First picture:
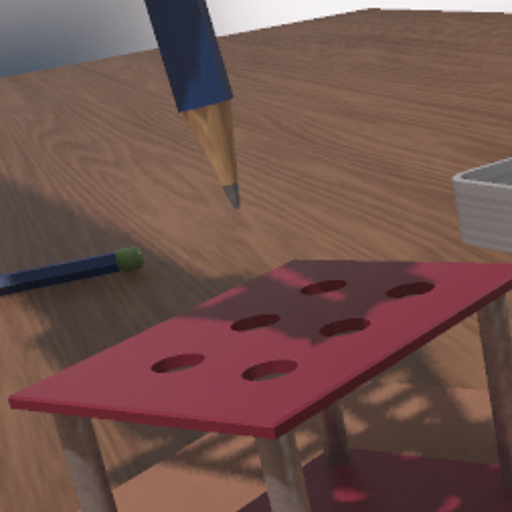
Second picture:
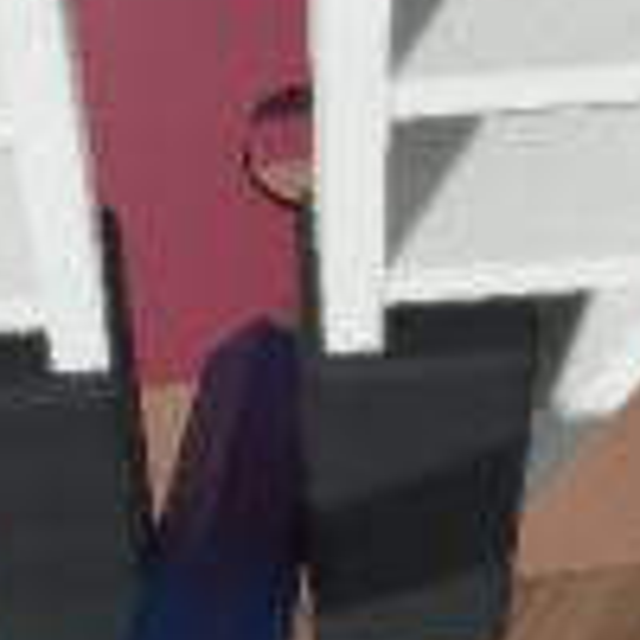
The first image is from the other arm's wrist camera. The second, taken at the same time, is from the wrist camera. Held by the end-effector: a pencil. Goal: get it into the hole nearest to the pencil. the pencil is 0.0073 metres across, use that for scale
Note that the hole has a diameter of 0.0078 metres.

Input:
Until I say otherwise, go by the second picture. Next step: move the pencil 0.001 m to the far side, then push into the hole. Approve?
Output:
Not yet. That move goes the wrong way. Swing the pencil's back end 6° to the far side, pivoting on its leading end. Move the pencil 0.001 m to the near side. Then slide it straight in.
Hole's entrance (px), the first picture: (269, 370)
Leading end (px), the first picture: (237, 209)
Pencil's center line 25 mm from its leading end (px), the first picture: (177, 9)
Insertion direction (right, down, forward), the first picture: [0.15, 0.90, 0.40]
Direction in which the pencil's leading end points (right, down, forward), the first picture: [0.23, 0.91, 0.34]
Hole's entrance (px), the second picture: (305, 150)
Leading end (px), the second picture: (285, 309)
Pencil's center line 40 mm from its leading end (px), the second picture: (227, 570)
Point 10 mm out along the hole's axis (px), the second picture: (296, 212)
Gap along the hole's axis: 0.022 m
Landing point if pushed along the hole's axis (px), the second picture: (306, 162)
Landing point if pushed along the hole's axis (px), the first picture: (273, 370)
